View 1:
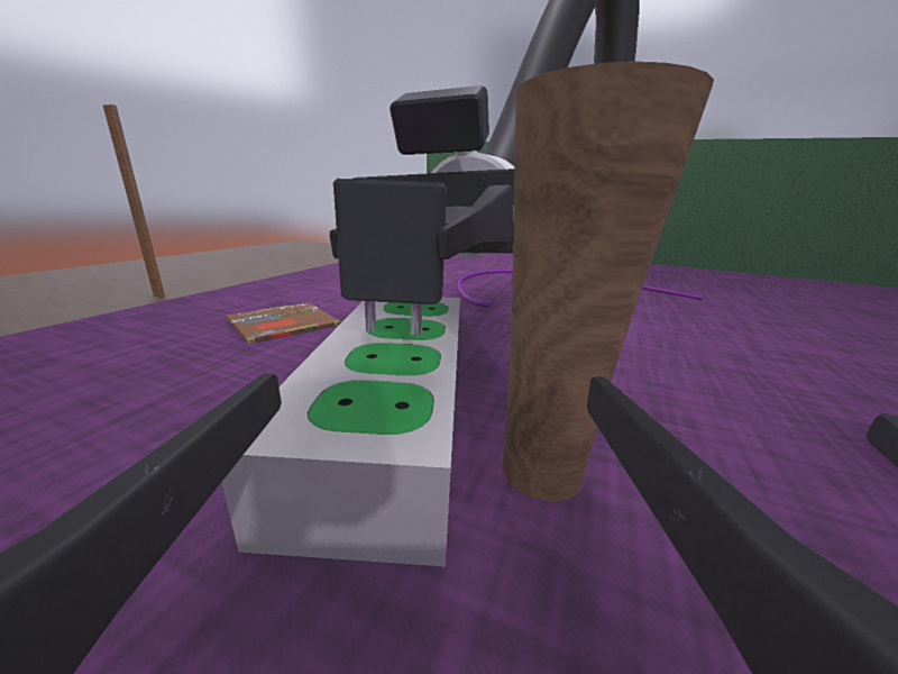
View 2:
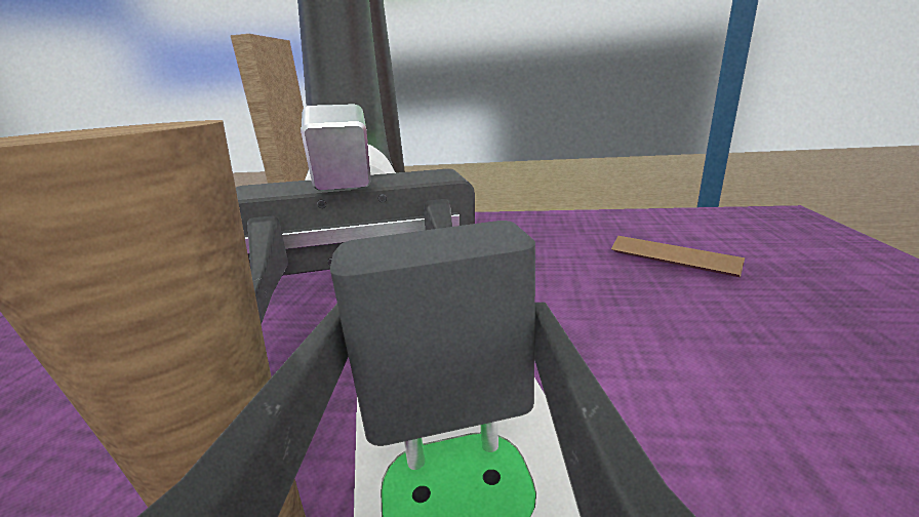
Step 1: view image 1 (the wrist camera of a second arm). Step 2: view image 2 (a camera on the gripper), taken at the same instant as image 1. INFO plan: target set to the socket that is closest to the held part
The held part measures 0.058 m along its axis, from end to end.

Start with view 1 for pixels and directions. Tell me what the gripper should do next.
It's lined up and straight, so guide it straight in.
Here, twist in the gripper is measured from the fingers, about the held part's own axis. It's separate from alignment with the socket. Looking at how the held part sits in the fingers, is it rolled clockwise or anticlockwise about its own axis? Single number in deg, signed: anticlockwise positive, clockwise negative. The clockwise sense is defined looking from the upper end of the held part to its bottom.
12
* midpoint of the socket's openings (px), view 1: (394, 357)
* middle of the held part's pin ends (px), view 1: (393, 333)
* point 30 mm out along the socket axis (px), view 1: (393, 288)
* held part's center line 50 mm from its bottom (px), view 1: (391, 205)
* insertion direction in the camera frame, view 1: [-0.04, 0.93, 0.37]
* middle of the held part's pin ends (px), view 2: (453, 455)
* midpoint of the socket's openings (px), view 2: (457, 485)
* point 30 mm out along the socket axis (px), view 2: (448, 396)
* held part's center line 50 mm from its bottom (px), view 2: (436, 277)
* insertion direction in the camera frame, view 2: [0.07, 0.92, 0.39]
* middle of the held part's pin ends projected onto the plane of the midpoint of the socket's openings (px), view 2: (456, 485)
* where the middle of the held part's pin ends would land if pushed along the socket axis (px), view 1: (394, 357)
